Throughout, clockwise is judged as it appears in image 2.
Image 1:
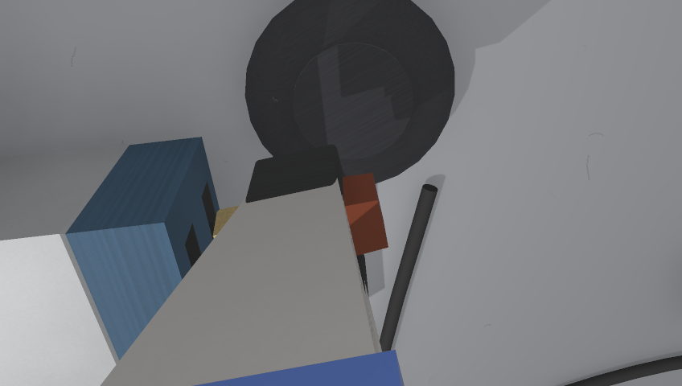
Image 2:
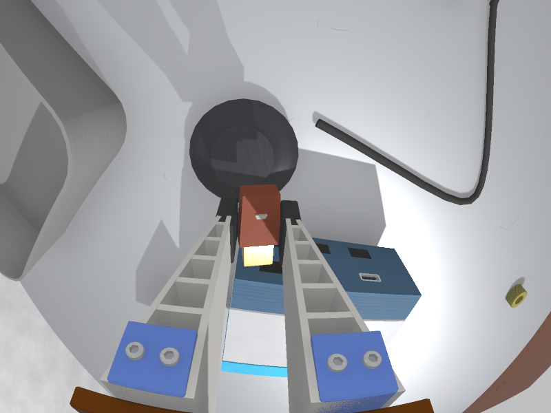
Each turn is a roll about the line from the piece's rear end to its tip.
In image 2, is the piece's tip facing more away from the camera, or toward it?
Away

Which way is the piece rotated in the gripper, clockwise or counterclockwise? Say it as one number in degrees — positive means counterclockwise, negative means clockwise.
11
